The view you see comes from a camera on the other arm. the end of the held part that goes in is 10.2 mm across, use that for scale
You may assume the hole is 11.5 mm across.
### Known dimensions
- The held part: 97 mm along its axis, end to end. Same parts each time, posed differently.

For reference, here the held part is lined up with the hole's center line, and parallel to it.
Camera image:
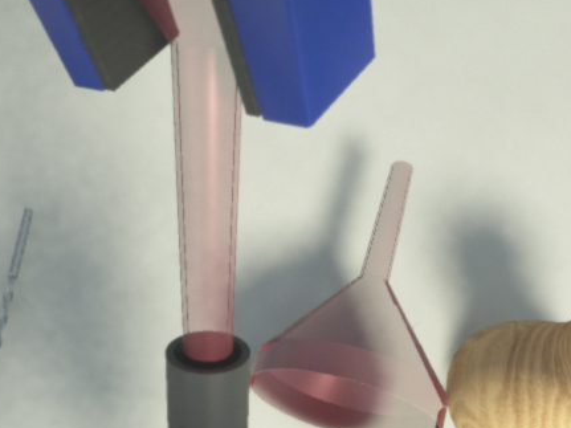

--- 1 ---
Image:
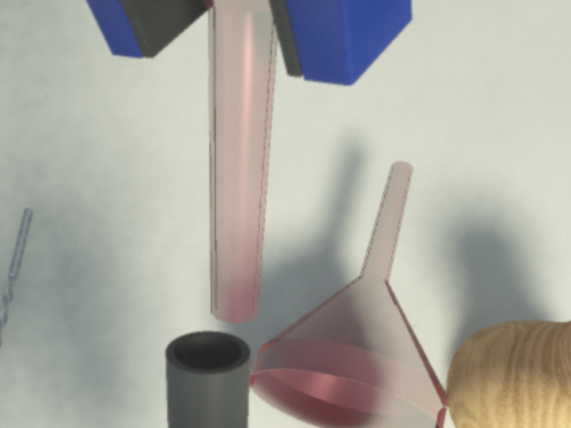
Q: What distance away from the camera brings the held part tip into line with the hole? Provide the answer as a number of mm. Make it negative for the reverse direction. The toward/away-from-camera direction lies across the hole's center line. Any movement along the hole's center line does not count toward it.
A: -5.6
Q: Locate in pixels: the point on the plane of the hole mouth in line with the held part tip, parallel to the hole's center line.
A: (233, 335)

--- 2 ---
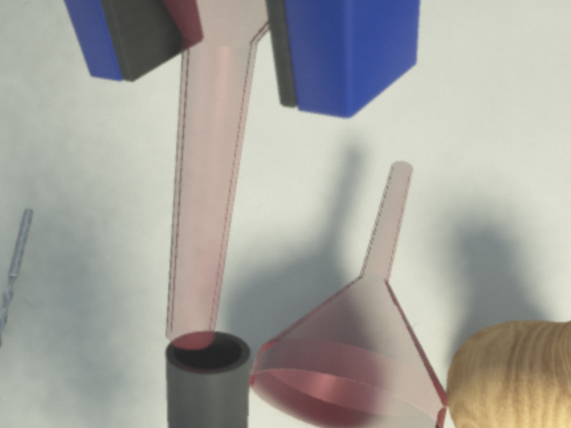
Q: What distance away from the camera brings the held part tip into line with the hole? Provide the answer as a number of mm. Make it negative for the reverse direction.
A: -2.4
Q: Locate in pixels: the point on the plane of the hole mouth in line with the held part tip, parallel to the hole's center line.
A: (189, 344)

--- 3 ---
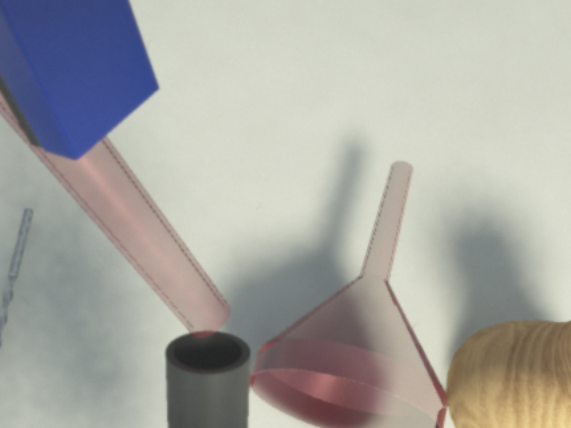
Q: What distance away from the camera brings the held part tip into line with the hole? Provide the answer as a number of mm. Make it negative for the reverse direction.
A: -4.8
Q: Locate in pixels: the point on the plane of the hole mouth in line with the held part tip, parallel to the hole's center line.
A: (210, 337)

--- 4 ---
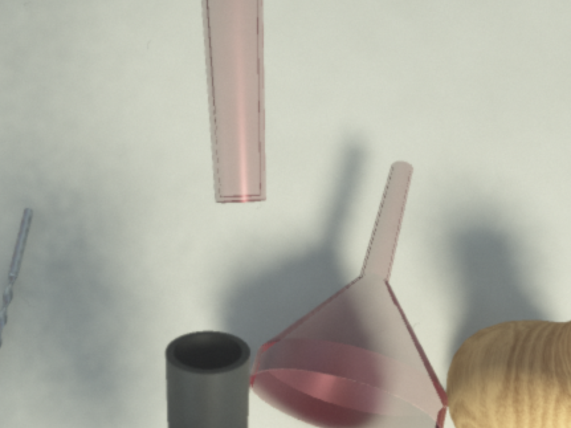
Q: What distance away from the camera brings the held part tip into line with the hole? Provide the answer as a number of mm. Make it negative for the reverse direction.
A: -6.2
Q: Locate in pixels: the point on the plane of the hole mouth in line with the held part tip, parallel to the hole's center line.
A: (237, 333)

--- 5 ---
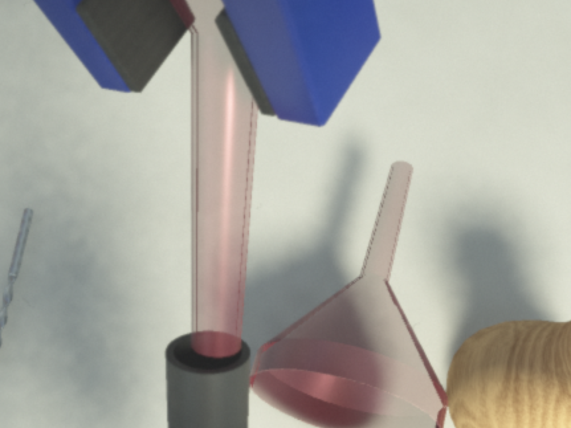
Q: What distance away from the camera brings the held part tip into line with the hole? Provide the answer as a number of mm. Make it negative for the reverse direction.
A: 0.5
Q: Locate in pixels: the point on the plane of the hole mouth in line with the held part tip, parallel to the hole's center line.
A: (215, 352)
